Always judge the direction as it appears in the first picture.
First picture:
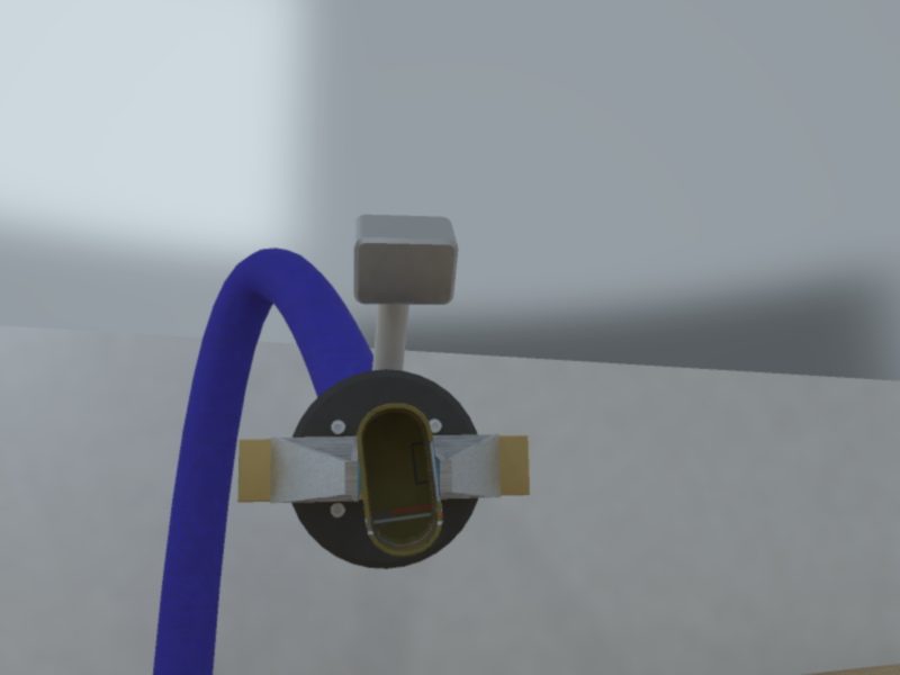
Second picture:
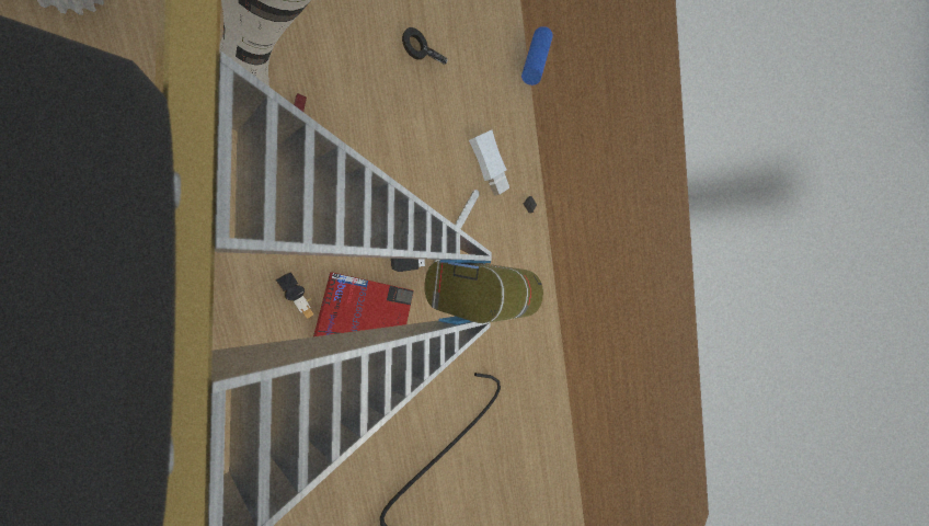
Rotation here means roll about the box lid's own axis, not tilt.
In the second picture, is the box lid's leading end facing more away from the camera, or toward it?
Away

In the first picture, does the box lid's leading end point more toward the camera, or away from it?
Toward

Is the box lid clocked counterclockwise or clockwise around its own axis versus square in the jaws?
Counterclockwise
